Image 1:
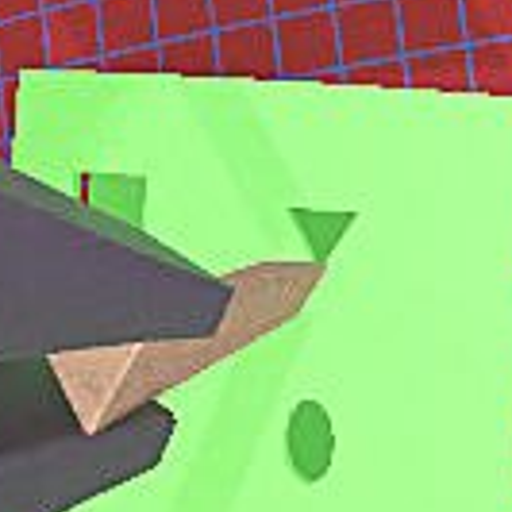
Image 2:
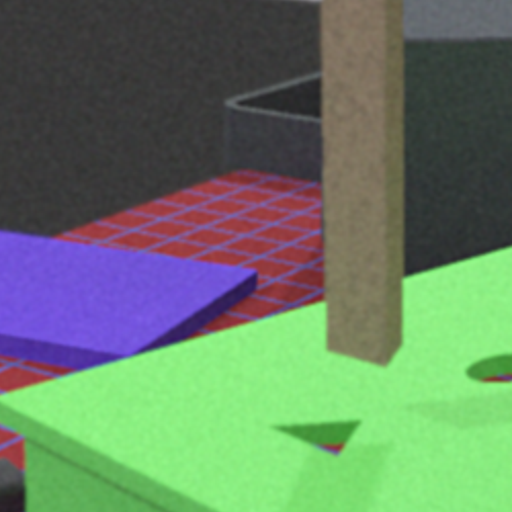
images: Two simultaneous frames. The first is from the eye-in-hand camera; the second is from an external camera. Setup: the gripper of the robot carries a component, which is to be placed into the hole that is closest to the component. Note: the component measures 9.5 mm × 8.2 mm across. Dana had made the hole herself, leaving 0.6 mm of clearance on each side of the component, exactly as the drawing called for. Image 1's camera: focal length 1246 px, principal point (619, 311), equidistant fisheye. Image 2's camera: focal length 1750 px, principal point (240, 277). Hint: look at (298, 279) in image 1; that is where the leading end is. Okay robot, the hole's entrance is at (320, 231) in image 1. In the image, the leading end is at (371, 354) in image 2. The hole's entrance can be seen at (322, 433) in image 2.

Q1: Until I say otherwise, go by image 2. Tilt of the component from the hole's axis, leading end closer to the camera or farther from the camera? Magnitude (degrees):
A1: closer, 3 degrees
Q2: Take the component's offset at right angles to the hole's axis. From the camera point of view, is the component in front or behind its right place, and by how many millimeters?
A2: Behind, 4.4 mm
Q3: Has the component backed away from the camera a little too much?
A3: Yes
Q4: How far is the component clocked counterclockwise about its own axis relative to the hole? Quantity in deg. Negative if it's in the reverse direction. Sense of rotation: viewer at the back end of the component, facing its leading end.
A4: 1
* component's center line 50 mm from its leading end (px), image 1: (204, 321)
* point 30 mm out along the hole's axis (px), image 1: (262, 239)
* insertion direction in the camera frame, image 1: [0.01, -0.10, 1.00]
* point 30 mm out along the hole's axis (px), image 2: (329, 180)
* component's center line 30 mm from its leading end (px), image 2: (370, 96)
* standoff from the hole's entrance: 0.83 cm
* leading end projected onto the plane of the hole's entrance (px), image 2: (369, 420)
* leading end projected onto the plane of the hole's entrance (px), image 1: (312, 275)
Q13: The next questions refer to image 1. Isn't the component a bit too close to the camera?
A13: No
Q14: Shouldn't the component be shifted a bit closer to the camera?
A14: Yes
